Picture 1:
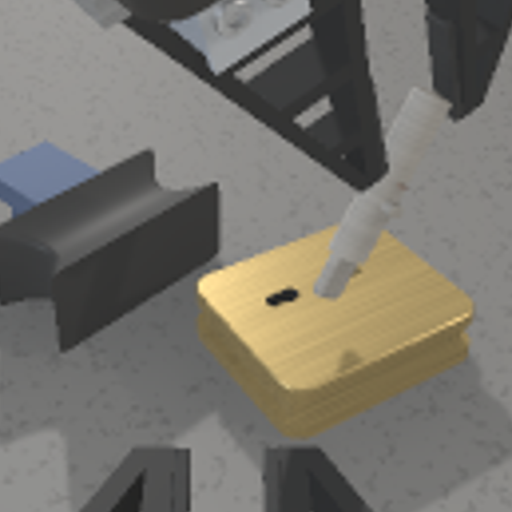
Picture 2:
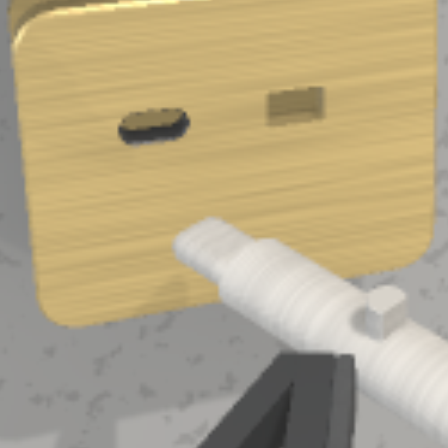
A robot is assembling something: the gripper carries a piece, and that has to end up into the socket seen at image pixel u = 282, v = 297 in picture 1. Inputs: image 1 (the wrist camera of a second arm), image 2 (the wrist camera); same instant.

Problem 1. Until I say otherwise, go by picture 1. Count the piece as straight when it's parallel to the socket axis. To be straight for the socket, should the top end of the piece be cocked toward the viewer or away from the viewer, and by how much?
Toward the viewer, 18°
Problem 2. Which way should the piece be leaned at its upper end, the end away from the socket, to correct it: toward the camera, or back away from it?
Toward the camera
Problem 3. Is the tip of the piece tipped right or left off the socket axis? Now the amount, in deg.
left, 25 degrees
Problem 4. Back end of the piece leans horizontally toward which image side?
Right
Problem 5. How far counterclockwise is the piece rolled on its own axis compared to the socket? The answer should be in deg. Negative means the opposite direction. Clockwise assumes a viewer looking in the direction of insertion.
+1
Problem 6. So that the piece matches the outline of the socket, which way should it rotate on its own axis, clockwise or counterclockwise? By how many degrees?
clockwise, 1 degree
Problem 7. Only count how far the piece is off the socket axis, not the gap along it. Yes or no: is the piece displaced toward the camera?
Yes
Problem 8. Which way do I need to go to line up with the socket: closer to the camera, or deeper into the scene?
Deeper into the scene.
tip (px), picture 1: (325,294)
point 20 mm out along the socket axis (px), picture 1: (284,216)
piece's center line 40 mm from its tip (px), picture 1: (422,114)
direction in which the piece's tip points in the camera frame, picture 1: [-0.43, 0.87, 0.22]
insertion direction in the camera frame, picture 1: [0.01, 0.87, 0.50]
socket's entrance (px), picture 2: (154,126)
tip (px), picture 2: (194,235)
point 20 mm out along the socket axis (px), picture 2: (181,224)
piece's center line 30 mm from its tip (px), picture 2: (397,362)
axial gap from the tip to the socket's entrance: 6.6 mm
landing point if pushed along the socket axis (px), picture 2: (185,204)
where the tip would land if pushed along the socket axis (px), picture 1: (323,320)
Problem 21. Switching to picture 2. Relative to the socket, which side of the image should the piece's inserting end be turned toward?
Right
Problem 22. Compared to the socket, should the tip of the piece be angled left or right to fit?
Right.
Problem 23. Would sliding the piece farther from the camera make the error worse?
Yes
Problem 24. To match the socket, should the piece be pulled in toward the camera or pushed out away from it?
Pulled in
